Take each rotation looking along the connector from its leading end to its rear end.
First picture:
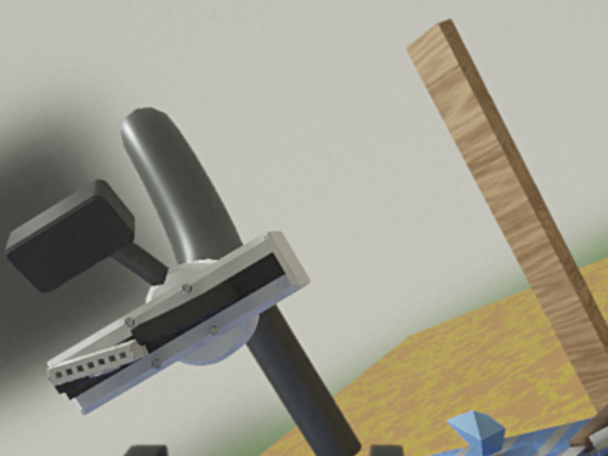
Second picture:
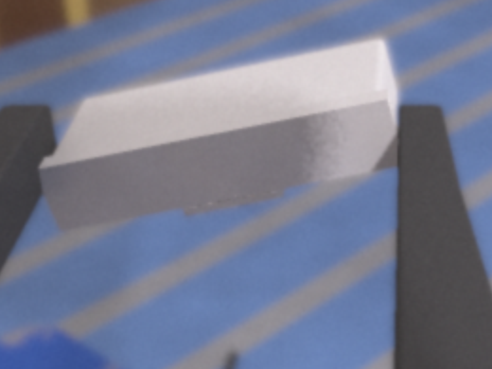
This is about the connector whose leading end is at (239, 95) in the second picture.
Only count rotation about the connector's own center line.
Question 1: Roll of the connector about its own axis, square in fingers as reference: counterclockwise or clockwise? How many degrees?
clockwise, 13°
